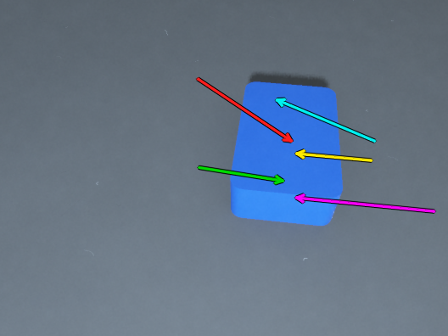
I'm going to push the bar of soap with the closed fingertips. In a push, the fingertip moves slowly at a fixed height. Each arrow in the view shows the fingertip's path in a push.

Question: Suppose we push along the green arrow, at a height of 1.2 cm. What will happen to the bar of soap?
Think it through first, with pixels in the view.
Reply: The push goes from [199, 167] to [282, 180].
In the view, it goes mostly right.
The center of mass is at [285, 147].
The push's line passes below the center of mass.
Pushing right, below the center of mass, turns it counterclockwise.
Answer: It slides, and turns counterclockwise by about 30° (seen from above).
